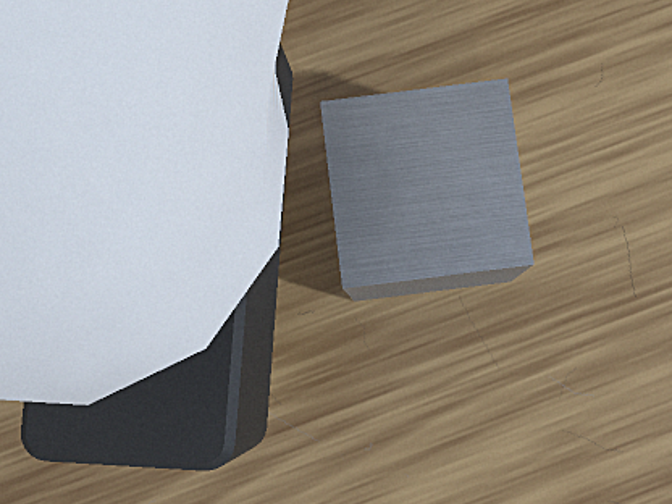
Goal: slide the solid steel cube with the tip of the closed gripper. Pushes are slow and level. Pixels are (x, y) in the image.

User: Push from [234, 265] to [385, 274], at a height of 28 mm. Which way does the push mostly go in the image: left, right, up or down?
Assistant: right

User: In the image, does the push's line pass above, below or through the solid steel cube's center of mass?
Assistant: Below it

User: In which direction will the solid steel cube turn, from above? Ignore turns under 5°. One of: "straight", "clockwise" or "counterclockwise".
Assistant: counterclockwise
